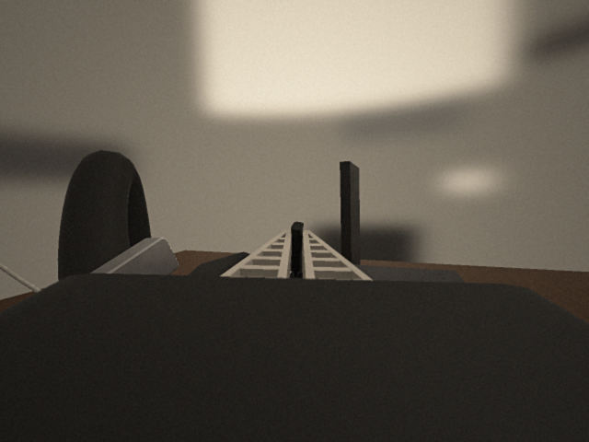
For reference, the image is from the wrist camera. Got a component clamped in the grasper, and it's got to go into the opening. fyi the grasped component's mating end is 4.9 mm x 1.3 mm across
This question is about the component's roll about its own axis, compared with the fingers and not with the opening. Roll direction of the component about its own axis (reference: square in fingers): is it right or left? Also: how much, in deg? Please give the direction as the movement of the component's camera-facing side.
Hard to tell from this view: probably between 36° left and 11° right. A closer look or another angle would help.
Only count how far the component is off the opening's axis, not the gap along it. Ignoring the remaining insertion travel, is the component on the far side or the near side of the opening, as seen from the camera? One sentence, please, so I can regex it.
It is on the far side.
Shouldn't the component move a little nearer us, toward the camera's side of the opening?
Yes
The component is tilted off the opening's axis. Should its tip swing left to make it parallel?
No
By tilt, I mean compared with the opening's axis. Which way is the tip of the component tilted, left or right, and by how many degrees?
Left, 15 degrees
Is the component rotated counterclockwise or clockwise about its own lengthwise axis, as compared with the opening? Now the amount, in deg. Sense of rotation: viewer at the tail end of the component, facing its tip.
Unclear from this view: probably between 32° clockwise and 15° counterclockwise. A closer look or another angle would help.
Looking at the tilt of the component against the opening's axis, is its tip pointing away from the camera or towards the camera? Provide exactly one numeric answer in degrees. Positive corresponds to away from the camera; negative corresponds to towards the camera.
11
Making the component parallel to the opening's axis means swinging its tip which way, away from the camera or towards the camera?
Towards
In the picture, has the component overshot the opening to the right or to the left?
It has overshot to the left.
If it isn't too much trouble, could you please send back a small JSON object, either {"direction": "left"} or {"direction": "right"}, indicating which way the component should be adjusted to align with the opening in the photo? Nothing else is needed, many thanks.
{"direction": "right"}
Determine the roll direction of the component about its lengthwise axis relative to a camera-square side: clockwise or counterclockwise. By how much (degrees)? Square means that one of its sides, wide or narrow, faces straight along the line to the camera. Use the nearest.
Can't tell exactly from this view: somewhere between 55° clockwise and 8° clockwise. A closer look or another angle would help.
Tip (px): [296, 274]
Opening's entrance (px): [298, 276]
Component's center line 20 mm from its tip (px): [296, 246]
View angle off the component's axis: 47°
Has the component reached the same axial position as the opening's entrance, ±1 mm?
Yes
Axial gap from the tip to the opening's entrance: 0.09 cm
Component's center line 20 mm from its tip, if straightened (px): [286, 245]
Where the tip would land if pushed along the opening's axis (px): [296, 275]
